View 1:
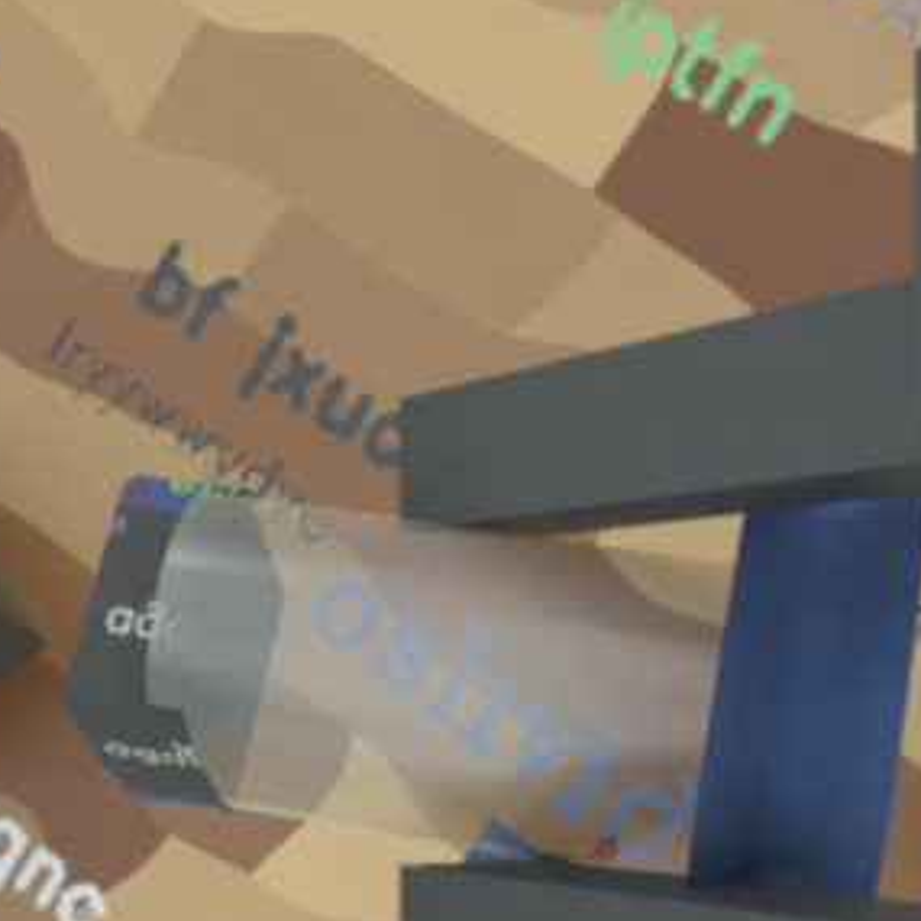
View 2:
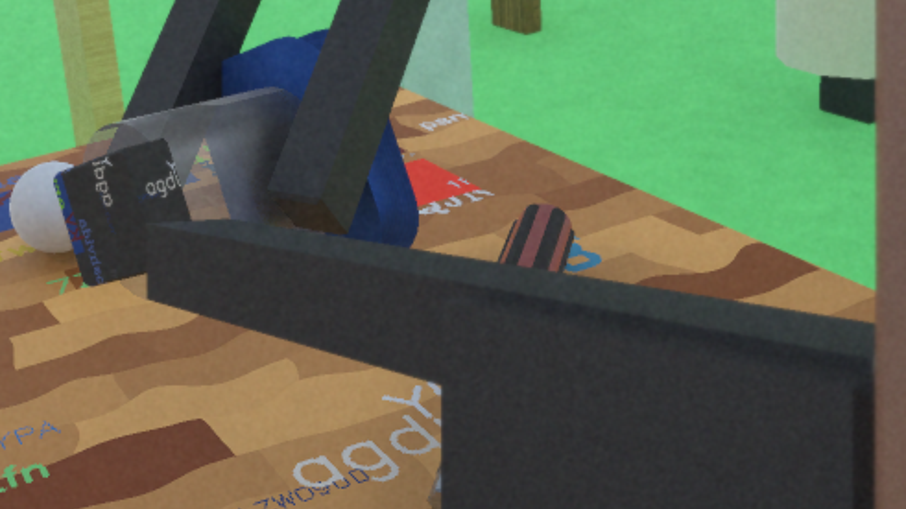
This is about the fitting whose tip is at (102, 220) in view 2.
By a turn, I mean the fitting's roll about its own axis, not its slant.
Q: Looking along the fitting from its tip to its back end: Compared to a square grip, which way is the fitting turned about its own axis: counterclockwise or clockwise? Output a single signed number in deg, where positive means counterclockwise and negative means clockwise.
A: 23
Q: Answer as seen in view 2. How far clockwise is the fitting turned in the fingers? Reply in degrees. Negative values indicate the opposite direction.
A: -23
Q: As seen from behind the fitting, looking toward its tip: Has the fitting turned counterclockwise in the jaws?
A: No
